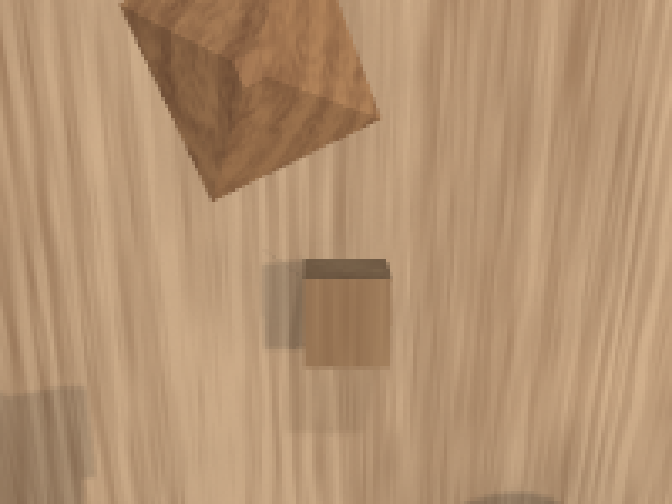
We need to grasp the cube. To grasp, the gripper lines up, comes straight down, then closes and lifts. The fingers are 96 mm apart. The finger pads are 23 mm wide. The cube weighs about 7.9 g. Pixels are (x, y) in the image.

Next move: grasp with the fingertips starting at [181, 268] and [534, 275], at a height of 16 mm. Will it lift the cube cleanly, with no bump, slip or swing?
Yes
